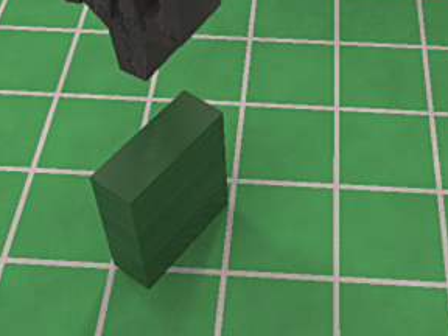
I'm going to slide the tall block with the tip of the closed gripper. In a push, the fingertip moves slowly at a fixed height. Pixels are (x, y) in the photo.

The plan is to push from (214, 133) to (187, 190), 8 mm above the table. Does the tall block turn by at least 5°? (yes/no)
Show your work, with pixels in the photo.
In the photo, it goes mostly down.
The center of mass is at (166, 191). Projected to the push's height, it's at (171, 222).
The push's line passes through the center of mass.
Pushing down, through the center of mass, slides it with almost no turn.
Answer: no
